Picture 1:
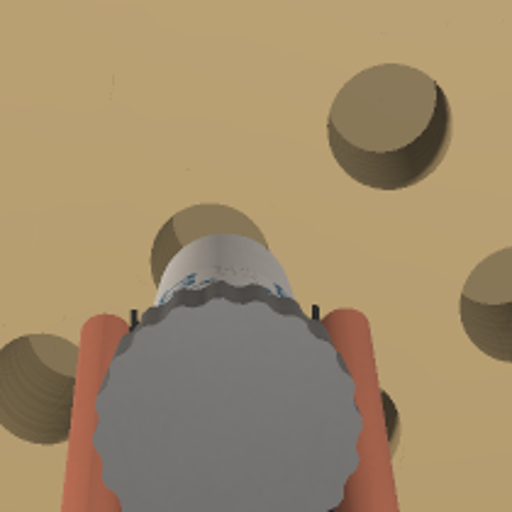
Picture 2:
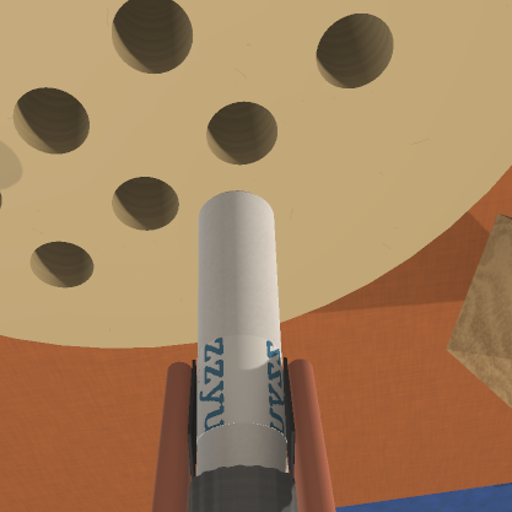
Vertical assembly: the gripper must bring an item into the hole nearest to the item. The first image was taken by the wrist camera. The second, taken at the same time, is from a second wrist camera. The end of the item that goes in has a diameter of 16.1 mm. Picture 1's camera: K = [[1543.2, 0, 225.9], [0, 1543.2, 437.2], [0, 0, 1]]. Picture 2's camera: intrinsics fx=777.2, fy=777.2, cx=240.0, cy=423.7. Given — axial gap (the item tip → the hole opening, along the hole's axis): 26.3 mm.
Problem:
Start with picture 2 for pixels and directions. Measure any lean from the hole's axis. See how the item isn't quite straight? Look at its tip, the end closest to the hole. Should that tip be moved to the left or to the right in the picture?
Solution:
Left

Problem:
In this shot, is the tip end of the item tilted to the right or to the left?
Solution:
It's tilted to the right.

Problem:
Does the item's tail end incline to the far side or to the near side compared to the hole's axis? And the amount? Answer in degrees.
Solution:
6° to the far side

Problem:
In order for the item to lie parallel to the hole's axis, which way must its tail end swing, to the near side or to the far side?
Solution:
Near side

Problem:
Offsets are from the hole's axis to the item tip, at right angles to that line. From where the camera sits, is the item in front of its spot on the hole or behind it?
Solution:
behind

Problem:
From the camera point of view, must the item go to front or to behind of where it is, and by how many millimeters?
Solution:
To front, 1 mm

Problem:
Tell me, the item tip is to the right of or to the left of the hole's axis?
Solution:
Left

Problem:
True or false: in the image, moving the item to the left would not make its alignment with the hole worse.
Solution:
False
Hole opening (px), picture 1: (210, 263)
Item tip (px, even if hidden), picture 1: (224, 299)
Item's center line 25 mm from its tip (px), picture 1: (225, 330)
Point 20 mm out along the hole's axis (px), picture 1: (199, 298)
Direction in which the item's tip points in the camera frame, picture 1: [0.00, -0.22, 0.98]
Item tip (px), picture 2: (236, 215)
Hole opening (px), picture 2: (242, 134)
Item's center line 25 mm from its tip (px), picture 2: (238, 310)
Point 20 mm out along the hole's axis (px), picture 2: (250, 189)
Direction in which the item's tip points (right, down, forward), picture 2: [-0.02, -0.88, 0.48]
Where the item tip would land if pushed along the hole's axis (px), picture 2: (226, 141)
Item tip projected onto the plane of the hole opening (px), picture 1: (236, 252)
